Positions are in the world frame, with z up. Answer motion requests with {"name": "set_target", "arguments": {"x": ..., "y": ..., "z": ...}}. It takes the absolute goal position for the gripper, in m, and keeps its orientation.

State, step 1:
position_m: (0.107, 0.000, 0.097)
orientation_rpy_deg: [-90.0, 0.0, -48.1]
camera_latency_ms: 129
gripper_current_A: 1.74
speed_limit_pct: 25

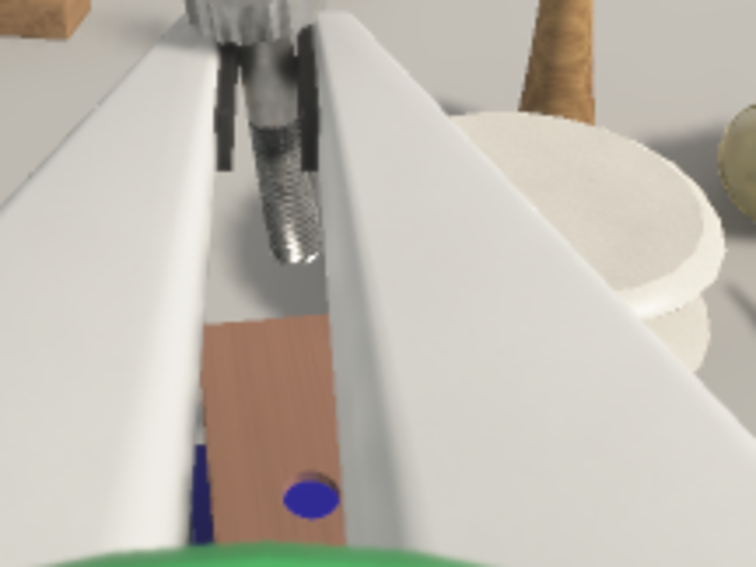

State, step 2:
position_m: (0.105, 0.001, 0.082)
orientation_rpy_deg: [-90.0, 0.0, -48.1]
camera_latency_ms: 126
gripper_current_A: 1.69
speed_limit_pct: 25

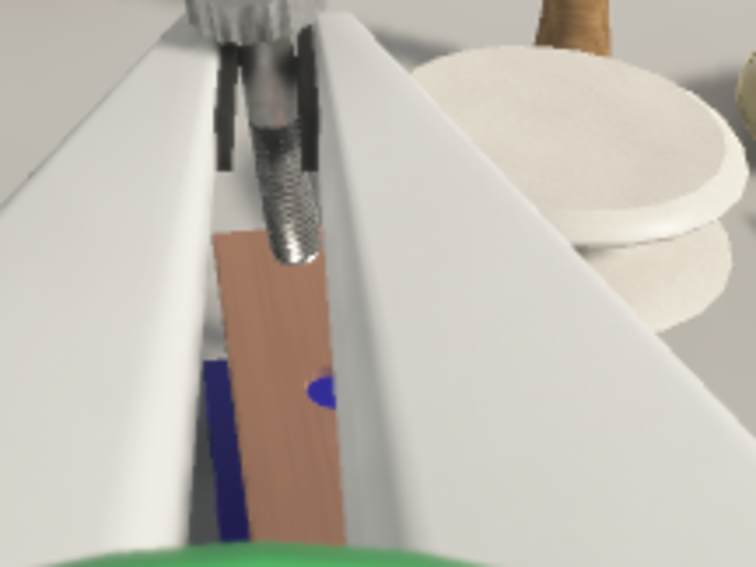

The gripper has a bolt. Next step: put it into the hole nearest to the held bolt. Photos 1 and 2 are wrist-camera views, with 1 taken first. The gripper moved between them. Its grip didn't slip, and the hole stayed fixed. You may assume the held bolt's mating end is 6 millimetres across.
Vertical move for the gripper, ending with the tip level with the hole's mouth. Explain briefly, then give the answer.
Now at (0.105, 0.001, 0.082)
Move by (0.000, 0.000, -0.018)
x: 0.105 + 0.000 = 0.105
y: 0.001 + 0.000 = 0.001
z: 0.082 - 0.018 = 0.064
Answer: {"name": "set_target", "arguments": {"x": 0.105, "y": 0.001, "z": 0.064}}
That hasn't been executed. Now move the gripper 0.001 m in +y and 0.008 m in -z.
{"name": "set_target", "arguments": {"x": 0.105, "y": 0.002, "z": 0.074}}
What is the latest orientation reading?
[-90.0, 0.0, -48.1]
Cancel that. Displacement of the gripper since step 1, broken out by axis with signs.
(-0.002, 0.001, -0.015)
